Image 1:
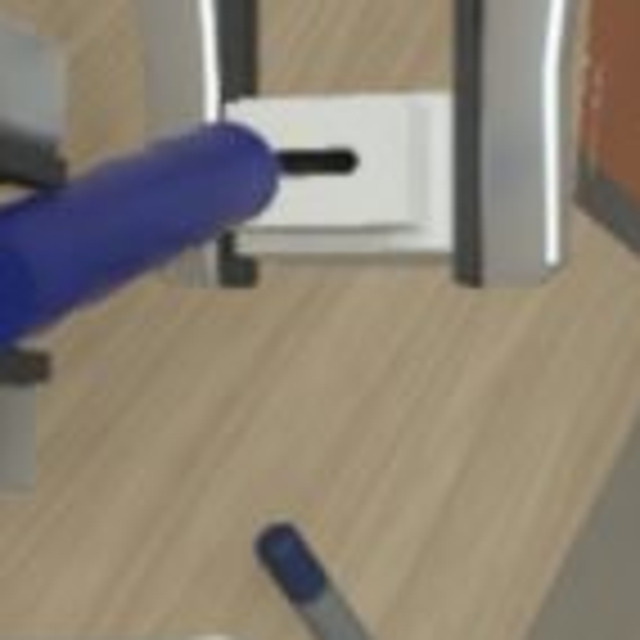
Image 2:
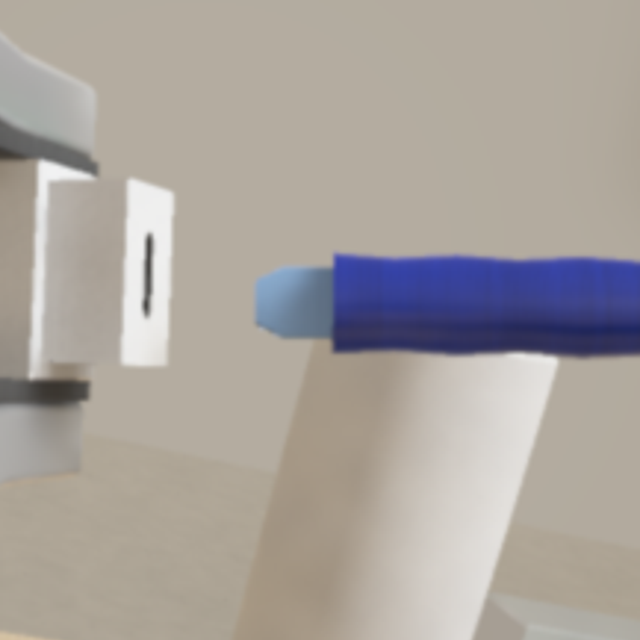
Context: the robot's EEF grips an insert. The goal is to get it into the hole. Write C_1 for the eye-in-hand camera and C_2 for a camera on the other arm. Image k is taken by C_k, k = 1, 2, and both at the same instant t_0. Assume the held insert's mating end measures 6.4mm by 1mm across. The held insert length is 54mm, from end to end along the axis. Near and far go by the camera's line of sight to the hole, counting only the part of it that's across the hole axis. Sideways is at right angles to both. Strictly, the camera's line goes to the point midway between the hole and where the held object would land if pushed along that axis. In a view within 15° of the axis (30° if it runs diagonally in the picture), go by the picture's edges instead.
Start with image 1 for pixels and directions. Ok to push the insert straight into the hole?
No. Tilt the insert's tail end 14° toward the top of the picture and 7° away from the viewer, pivoting on its tip. Roll it 13° anticlockwise, as seen from its tail end. Shift the insert 2 mm toward the top of the picture and 2 mm toward the viewer. Then slide it straight in.
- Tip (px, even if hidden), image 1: (251, 160)
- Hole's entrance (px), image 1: (314, 162)
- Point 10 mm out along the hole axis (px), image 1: (276, 146)
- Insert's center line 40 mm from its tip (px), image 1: (60, 248)
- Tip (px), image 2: (255, 302)
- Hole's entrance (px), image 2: (148, 275)
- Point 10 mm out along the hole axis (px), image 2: (256, 276)
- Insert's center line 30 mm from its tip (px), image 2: (609, 308)
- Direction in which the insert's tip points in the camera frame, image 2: [-1.00, -0.01, 0.08]
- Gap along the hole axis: 10 mm
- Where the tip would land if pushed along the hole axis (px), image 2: (151, 300)
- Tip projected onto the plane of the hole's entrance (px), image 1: (288, 175)
